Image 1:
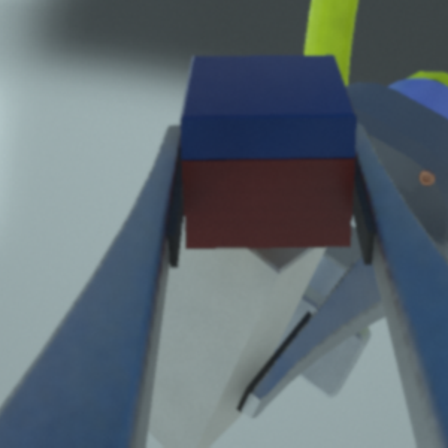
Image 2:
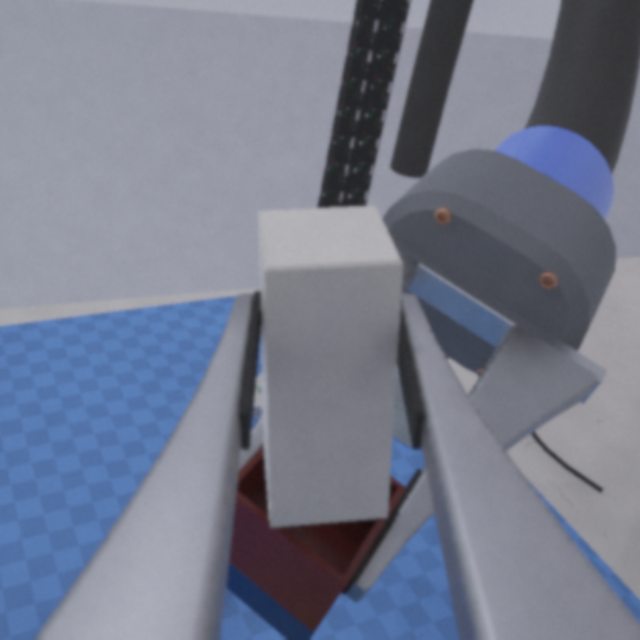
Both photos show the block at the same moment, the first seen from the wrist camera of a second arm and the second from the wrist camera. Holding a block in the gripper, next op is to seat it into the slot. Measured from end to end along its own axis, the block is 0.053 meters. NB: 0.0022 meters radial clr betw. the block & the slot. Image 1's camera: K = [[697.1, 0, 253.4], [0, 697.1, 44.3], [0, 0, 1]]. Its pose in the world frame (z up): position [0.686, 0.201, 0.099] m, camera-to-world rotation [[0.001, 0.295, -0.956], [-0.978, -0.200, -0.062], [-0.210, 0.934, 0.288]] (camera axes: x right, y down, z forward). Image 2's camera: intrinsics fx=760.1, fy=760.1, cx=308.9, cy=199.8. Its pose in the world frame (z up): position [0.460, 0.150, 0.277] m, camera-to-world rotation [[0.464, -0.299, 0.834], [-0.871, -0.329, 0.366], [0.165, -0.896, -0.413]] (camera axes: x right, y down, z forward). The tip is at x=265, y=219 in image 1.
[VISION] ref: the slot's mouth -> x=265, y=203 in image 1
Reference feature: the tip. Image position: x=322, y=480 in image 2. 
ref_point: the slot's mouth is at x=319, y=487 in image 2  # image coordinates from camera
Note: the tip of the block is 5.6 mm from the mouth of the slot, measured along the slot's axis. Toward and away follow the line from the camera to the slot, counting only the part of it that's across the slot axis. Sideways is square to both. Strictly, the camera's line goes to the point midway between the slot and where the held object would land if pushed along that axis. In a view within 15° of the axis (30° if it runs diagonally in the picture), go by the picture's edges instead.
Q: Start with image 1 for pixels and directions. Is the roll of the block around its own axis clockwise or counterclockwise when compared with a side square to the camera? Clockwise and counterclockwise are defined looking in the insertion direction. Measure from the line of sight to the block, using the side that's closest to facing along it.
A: counterclockwise

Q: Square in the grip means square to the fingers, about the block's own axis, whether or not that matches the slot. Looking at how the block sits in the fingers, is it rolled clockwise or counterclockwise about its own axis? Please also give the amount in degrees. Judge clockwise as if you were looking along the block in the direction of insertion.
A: counterclockwise, 6°

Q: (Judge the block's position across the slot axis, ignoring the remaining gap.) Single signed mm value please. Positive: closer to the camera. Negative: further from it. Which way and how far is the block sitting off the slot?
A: -3

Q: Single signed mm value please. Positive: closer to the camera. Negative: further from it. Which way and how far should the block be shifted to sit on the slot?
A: 3

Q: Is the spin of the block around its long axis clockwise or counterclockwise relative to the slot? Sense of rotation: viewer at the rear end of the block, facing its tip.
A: counterclockwise

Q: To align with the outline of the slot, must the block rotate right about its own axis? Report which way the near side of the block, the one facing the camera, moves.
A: yes

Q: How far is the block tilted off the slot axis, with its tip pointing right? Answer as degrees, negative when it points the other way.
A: 21
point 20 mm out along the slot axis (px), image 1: x=265, y=290
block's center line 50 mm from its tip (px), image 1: x=184, y=398
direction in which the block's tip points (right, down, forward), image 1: [0.35, -0.87, -0.33]
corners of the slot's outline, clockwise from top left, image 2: x=300, y=413, x=398, y=487, x=343, y=575, x=233, y=487
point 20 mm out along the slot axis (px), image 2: x=356, y=422
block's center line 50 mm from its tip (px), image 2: x=325, y=247
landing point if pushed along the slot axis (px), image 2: x=312, y=498
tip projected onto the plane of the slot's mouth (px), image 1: x=265, y=194

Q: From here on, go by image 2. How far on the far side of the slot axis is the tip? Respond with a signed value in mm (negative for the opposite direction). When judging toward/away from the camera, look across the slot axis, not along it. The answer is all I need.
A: -3

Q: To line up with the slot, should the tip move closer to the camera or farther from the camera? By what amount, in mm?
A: farther, 3 mm

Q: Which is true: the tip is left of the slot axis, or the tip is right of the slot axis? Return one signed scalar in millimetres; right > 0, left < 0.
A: 0
